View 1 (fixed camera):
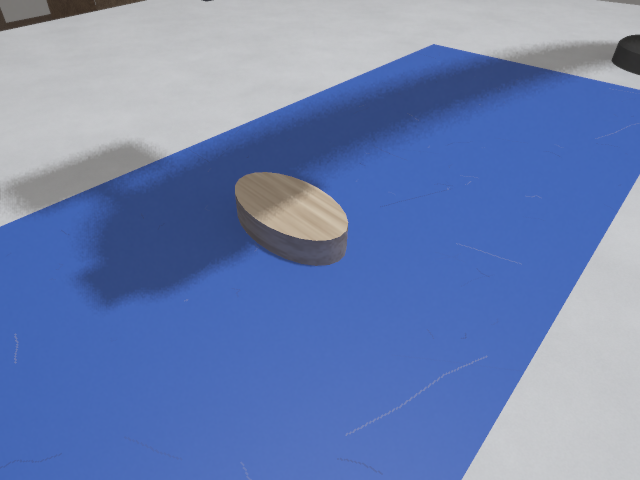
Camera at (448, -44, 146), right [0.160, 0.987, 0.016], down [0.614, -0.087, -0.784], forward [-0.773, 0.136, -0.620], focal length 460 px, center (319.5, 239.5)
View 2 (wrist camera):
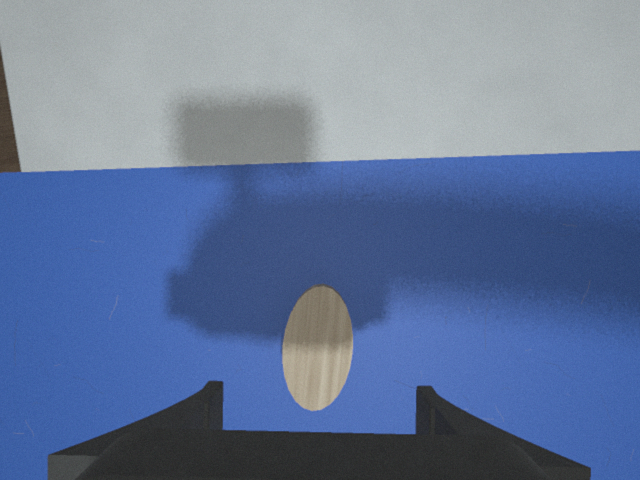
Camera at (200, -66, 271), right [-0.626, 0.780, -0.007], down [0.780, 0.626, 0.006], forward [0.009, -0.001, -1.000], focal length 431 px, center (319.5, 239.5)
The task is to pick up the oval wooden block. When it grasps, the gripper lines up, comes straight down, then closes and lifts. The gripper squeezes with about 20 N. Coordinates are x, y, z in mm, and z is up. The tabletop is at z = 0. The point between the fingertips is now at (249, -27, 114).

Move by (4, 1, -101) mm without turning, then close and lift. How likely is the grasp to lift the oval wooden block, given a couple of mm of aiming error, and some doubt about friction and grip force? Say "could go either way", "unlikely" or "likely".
could go either way

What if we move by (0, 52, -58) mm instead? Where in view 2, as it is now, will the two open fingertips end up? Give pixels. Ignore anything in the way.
(331, 426) and (472, 430)

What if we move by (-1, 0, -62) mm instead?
(252, 357) and (390, 360)
